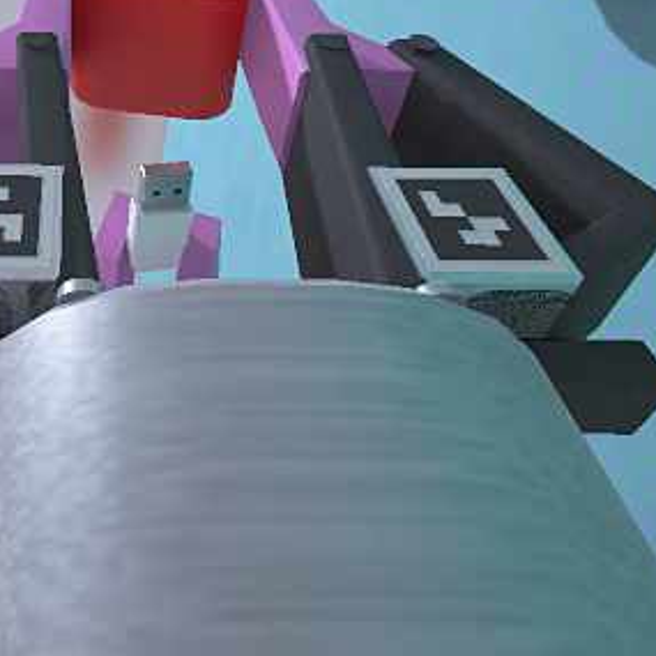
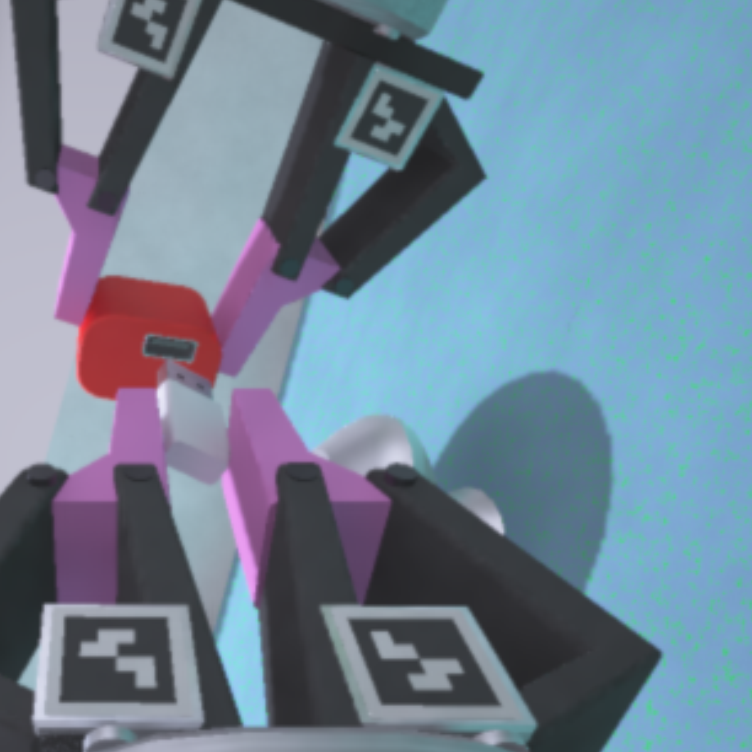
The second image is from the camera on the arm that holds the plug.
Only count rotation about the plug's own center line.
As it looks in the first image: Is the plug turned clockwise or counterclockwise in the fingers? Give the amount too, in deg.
Counterclockwise, 28.6°
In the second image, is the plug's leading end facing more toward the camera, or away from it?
Away
